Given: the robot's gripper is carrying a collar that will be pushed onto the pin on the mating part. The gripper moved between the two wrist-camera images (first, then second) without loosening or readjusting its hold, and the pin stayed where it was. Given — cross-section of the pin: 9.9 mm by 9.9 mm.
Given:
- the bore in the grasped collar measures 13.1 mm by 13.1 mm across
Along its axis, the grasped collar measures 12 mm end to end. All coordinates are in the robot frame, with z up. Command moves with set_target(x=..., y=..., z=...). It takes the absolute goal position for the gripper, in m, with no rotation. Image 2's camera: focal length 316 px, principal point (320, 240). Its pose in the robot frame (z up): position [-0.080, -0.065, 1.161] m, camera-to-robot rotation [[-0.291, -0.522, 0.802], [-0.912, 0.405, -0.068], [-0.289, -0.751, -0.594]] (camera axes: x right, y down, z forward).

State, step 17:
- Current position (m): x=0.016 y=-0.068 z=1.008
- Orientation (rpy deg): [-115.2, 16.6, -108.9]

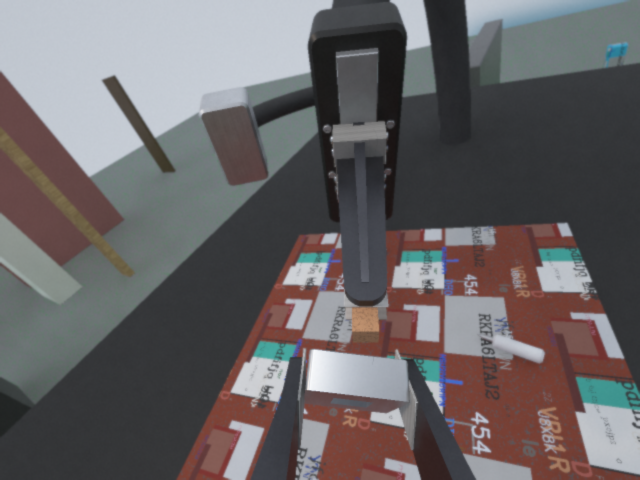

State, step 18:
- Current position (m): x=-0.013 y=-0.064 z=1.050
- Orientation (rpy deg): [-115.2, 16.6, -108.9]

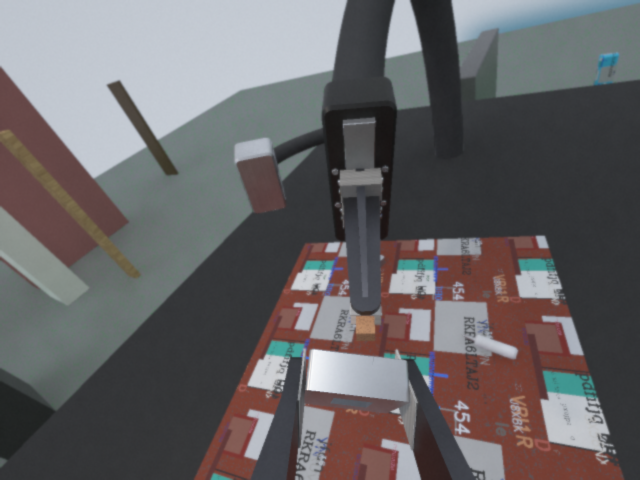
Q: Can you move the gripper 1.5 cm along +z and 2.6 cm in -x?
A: set_target(x=-0.039, y=-0.064, z=1.065)
